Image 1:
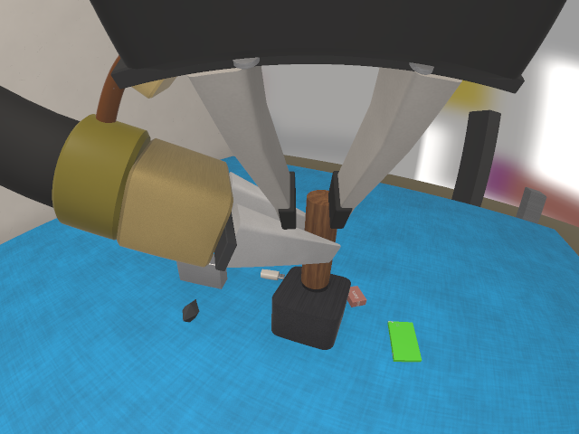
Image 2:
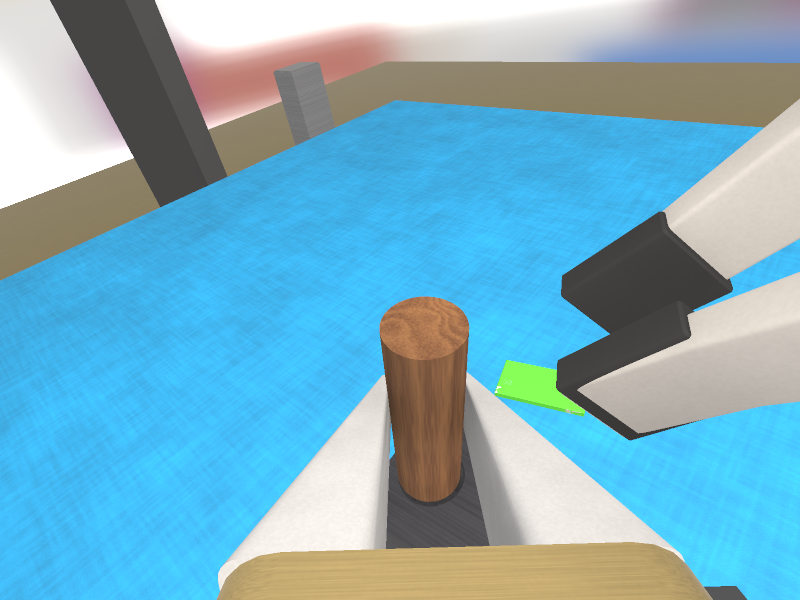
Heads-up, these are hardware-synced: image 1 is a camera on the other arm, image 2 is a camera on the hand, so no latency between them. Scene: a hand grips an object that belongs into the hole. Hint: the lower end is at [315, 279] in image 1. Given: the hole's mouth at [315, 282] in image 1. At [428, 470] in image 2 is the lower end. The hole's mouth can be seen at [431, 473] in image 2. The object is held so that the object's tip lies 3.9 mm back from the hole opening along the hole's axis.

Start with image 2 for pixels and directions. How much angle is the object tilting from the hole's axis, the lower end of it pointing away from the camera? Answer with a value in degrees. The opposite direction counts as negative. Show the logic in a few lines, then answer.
If it were straight, the object would be seen about 32° from end-on
It's seen about 28° from end-on
Its upper end leans 32 - 28 = 4° toward the camera, so its lower end points away from the camera
Answer: 4
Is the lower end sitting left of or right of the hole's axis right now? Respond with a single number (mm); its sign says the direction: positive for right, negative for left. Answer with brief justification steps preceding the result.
Lower end at [428, 470], hole at [431, 473]
Gap along the axis ≈ 3.9 mm
Pushed straight in, it lands at [430, 475]
Its miss has a component of 1.7 px left
Scale that way ≈ 2.34 px/mm
Offset = 1.7 / 2.34 = 0.7 mm
Answer: -0.7
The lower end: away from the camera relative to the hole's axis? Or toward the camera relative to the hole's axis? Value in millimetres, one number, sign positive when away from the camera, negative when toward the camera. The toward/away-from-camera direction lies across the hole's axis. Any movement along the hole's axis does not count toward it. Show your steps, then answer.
Image 2: lower end at [428, 470], hole at [431, 473]
Image 1: lower end at [315, 279], hole at [315, 282]
Let g be the gap along the axis, d the offset away from image 2's camera, and s the offset to the right in image 2
s ≈ -0.7 mm
In image 2 it looks 1.5 mm out along the axis: 0.52 g + 0.86 d = 1.5
In image 1 it looks 3.2 mm out along the axis: 0.78 g + 0.34 d - 0.52 s = 3.2
Solving: g = 3.9 mm, d = -0.6 mm
Answer: -0.6
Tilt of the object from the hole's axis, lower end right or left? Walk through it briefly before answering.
Lower end at [428, 470]
50 mm back along its center line: [426, 398]
If it were straight, that would be at [412, 392]
The difference has a component of 12.6 px right
At about 2.86 px/mm, that's 12.6 / 2.86 = 4.4 mm
Its upper end leans asin(4.4 / 50) = 5° that way, so its lower end points left
Answer: left
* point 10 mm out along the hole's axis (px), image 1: [316, 274]
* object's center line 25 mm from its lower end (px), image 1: [317, 258]
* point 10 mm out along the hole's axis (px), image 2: [428, 460]
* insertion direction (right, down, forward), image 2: [0.15, 0.78, 0.61]
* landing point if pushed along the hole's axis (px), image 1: [314, 282]
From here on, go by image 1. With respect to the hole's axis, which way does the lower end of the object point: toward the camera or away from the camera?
away
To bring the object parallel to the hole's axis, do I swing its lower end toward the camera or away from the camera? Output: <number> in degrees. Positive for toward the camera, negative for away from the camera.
7
